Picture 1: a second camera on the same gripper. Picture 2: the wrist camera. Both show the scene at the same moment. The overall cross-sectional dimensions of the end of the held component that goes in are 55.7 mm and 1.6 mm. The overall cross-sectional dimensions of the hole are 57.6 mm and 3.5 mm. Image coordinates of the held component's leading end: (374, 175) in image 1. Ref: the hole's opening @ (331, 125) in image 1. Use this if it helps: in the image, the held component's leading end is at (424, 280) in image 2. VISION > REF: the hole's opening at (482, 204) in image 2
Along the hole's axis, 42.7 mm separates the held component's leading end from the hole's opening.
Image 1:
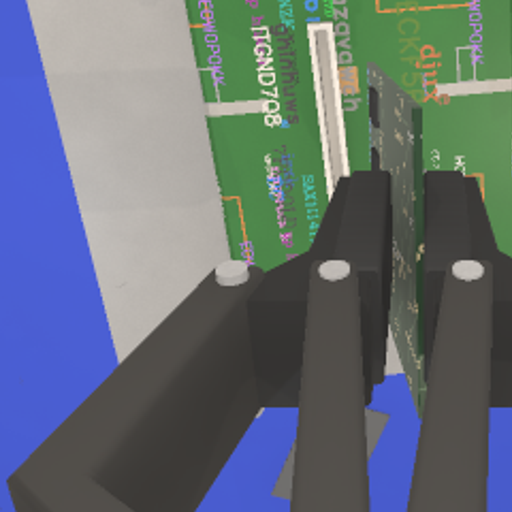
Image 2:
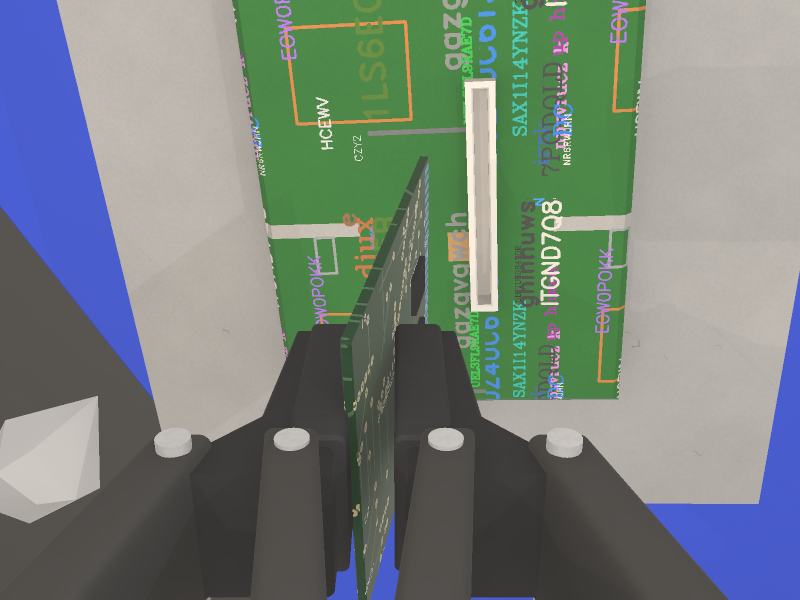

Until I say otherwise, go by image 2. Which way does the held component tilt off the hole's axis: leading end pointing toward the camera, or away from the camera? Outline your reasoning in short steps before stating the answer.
Leading end at (424, 280)
50 mm back along its center line: (369, 448)
If it were straight, that would be at (406, 426)
The difference has a component of 26.5 px away from the camera
At about 5.16 px/mm, that's 26.5 / 5.16 = 5.1 mm
Its back end leans asin(5.1 / 50) = 6° that way, so its leading end points toward the camera
Answer: toward

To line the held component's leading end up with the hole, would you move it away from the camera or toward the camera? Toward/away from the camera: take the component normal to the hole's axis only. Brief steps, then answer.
Image 2: leading end at (424, 280), hole at (482, 204)
Image 1: leading end at (374, 175), hole at (331, 125)
Let g be the gap along the axis, d the offset away from image 2's camera, and s the offset to the right in image 2
s ≈ -12.2 mm
In image 2 it looks 15.4 mm out along the axis: 0.36 g + 0.93 d + 0.07 s = 15.4
In image 1 it looks 10.7 mm out along the axis: 0.31 g - 0.94 d + 0.15 s = 10.7
Solving: g = 43.0 mm, d = 0.8 mm
Answer: toward

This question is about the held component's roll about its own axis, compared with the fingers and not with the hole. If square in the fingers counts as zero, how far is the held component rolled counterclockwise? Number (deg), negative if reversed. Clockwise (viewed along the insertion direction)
1

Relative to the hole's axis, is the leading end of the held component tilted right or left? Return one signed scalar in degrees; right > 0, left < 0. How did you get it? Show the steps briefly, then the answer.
Leading end at (424, 280)
50 mm back along its center line: (369, 448)
If it were straight, that would be at (406, 426)
The difference has a component of 36.8 px left
At about 6.4 px/mm, that's 36.8 / 6.4 = 5.7 mm
Its back end leans asin(5.7 / 50) = 7° that way, so its leading end points right
Answer: 7

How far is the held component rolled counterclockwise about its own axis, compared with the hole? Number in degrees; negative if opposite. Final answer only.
-4

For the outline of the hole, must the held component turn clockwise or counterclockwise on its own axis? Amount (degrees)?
counterclockwise, 4°
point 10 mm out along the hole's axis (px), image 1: (330, 136)
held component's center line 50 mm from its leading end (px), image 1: (410, 250)
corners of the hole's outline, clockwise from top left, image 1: (314, 30), (326, 29), (347, 212), (336, 213)
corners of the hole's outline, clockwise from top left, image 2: (472, 89), (487, 88), (490, 305), (477, 305)
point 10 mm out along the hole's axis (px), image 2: (482, 219)
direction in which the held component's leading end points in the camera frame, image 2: [0.20, -0.55, 0.81]
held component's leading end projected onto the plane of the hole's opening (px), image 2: (433, 205)
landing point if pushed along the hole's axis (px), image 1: (372, 122)
